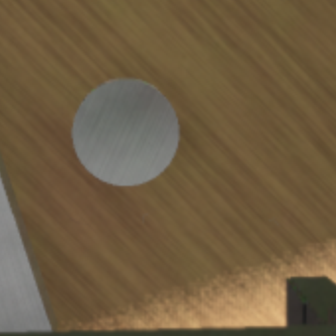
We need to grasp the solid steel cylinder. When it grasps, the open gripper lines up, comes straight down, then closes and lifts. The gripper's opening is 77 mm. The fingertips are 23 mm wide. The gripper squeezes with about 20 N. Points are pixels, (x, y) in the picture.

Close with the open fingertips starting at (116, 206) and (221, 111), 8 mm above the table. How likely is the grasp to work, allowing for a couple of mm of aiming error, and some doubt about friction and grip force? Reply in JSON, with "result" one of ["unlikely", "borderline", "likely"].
{"result": "unlikely"}
